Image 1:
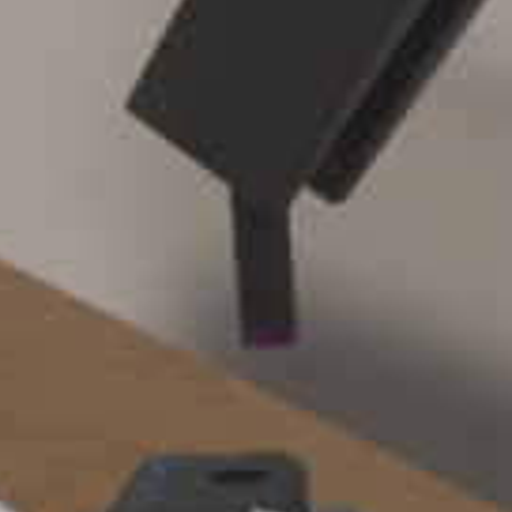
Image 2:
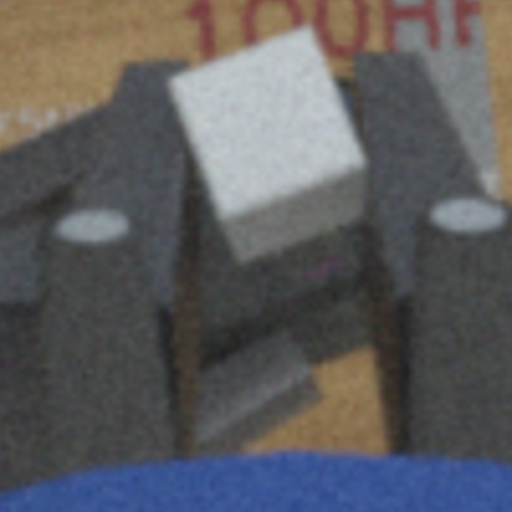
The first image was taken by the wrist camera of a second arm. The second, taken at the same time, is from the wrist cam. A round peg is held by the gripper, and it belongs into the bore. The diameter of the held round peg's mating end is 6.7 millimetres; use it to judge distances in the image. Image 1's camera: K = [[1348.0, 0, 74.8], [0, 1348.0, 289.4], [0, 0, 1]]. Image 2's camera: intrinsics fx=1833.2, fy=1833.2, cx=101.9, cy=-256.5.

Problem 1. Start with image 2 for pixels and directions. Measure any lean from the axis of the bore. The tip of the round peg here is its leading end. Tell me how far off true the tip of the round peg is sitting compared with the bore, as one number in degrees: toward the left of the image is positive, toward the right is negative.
-4°
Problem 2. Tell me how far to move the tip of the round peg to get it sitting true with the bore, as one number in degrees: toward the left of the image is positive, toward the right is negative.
4°
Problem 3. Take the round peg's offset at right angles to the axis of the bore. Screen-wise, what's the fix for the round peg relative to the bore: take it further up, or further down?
Take it further up on the screen.
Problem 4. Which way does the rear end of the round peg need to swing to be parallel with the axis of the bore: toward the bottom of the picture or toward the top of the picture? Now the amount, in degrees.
0°
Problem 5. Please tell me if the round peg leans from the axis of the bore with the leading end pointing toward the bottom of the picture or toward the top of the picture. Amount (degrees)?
0°
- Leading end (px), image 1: (269, 342)
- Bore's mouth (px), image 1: (240, 475)
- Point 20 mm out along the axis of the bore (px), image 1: (231, 311)
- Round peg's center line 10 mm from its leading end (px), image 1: (263, 258)
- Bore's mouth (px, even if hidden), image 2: (302, 231)
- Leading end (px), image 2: (306, 242)
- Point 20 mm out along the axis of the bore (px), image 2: (302, 185)
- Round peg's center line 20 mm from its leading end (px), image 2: (289, 193)
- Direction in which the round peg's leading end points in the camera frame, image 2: [0.17, 0.45, 0.88]
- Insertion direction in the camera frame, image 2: [0.10, 0.46, 0.88]
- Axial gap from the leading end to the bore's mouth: 16.3 mm
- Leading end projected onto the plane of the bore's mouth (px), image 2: (306, 276)
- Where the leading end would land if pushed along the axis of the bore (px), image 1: (276, 477)
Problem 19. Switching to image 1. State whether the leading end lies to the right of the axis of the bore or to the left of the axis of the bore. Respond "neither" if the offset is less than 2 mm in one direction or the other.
Right
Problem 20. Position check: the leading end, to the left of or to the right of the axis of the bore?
Right
